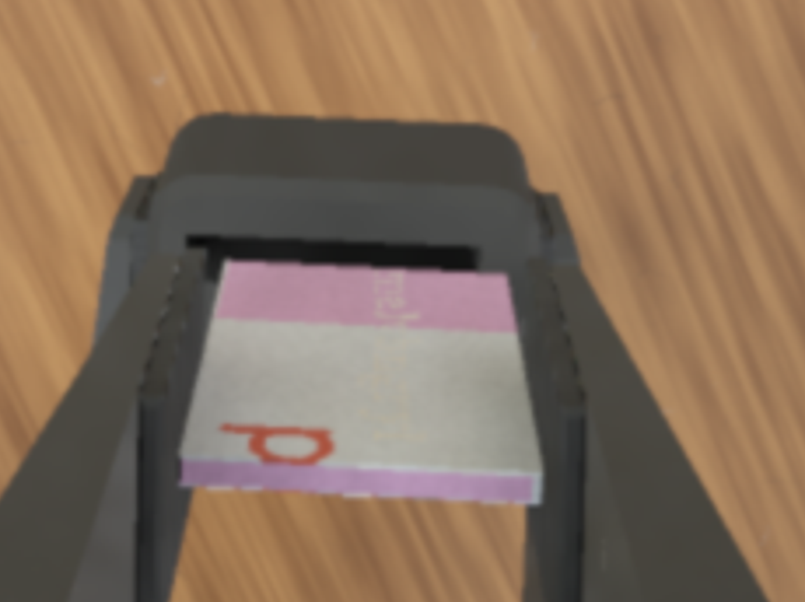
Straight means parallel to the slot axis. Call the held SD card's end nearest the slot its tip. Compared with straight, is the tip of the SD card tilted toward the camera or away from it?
The tip is tilted 4.0° away from the camera.
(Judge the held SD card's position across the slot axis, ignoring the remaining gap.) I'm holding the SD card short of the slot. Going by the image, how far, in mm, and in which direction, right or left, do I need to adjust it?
2.9 mm, left
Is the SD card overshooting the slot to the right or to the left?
right
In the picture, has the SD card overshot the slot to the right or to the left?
It has overshot to the right.
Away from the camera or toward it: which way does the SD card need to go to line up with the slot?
away
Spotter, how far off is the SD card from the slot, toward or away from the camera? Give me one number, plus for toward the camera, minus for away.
+1.3 mm
